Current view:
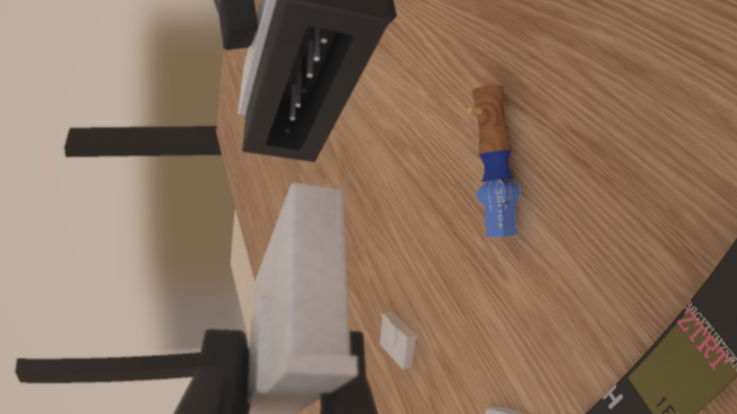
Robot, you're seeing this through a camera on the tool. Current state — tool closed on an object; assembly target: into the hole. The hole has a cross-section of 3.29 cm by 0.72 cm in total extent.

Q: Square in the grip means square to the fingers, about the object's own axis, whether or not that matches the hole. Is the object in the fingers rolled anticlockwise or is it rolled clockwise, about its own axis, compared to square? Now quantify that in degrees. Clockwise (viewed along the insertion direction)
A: 15.8° clockwise
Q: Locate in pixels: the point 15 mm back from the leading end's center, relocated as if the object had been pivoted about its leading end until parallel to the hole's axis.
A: (288, 344)
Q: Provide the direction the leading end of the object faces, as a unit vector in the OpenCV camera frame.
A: [0.00, -0.79, 0.61]
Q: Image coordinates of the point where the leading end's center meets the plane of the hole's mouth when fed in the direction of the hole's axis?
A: (295, 107)
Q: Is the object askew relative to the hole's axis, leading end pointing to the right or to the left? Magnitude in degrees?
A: 0.3° left
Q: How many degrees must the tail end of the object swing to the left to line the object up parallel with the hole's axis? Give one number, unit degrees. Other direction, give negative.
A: 0.3
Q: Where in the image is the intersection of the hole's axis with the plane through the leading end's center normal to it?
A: (300, 237)
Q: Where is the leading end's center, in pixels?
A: (291, 244)
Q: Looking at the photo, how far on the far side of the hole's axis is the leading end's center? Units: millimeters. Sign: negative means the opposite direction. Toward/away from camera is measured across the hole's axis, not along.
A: 3
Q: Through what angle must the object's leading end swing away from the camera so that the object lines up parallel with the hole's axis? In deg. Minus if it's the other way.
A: -6.4
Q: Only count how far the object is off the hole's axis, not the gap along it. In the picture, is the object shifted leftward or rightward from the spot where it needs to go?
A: It's shifted leftward.
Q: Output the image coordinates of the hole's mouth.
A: (303, 97)
